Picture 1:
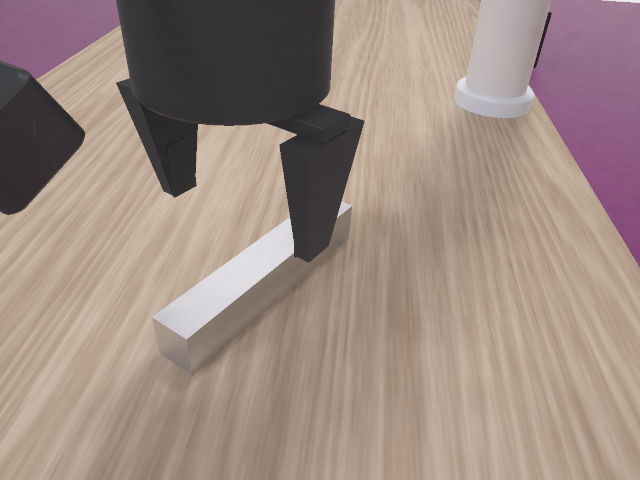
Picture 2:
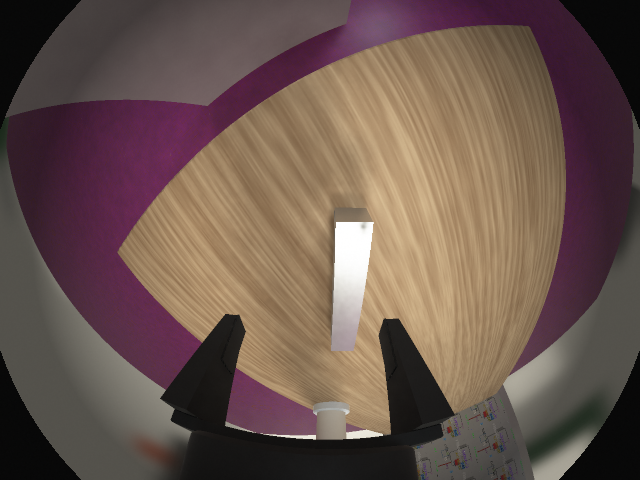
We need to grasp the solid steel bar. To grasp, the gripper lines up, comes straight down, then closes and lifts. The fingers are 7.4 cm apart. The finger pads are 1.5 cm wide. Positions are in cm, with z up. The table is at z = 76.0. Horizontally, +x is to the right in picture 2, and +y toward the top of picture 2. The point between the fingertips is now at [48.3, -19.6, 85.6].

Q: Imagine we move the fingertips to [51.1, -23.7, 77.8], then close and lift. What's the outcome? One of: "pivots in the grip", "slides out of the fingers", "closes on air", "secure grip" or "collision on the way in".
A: secure grip
